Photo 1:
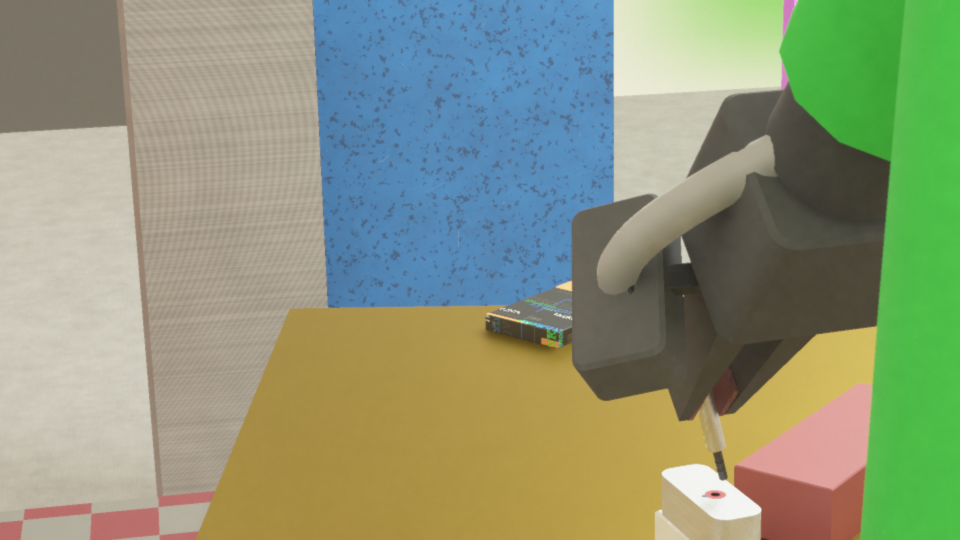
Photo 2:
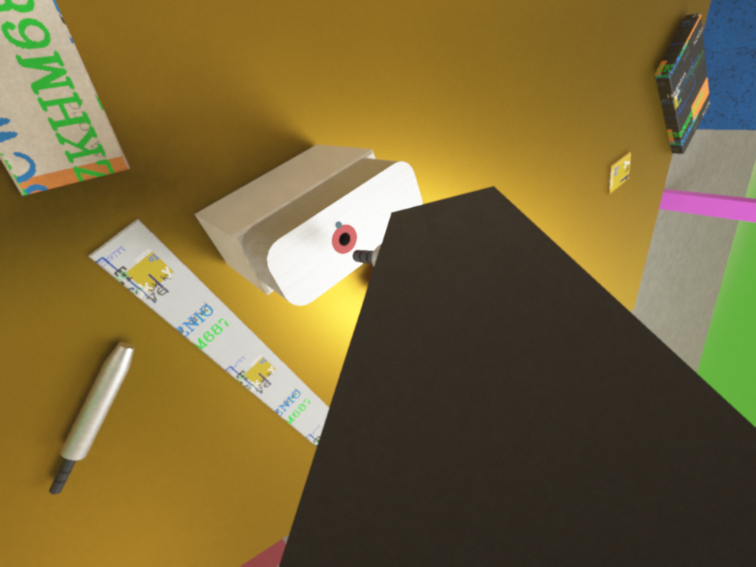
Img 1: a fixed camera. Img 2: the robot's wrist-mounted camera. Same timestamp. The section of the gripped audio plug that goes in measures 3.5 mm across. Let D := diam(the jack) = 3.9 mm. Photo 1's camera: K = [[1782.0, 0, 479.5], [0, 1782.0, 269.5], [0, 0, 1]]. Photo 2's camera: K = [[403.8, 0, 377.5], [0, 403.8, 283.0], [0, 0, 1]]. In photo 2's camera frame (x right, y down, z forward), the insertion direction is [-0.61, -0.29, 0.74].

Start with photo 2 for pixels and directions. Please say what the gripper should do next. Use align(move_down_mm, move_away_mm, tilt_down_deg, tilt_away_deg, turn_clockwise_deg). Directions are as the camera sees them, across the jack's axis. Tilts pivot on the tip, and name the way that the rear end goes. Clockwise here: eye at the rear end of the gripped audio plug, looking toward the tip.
align(-2.9, -0.9, 9, 11, 0)
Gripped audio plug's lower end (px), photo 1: (723, 479)
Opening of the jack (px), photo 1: (715, 494)
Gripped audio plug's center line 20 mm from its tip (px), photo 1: (712, 433)
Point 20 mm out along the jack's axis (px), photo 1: (716, 445)
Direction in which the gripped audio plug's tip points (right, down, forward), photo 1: [0.25, 0.90, 0.36]
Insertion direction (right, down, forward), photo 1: [0.02, 0.96, 0.29]
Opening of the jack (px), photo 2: (344, 239)
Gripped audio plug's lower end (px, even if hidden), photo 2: (356, 255)
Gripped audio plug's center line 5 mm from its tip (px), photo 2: (366, 256)
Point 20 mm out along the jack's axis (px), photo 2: (391, 257)
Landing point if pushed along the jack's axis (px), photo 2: (343, 250)
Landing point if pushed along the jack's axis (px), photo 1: (723, 495)
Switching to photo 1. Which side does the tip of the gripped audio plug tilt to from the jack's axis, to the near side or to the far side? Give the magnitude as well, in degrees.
6° to the far side
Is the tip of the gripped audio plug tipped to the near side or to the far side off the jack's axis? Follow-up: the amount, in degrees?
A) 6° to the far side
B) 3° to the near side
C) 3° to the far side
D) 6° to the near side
A
